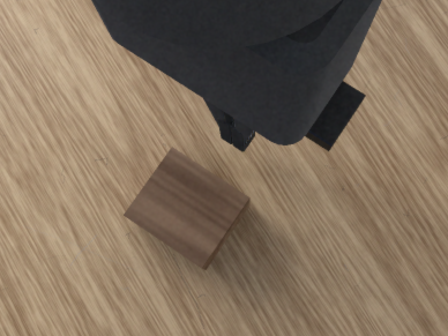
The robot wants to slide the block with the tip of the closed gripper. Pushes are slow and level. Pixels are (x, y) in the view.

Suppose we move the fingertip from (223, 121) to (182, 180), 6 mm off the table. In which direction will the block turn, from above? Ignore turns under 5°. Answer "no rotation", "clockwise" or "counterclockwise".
counterclockwise
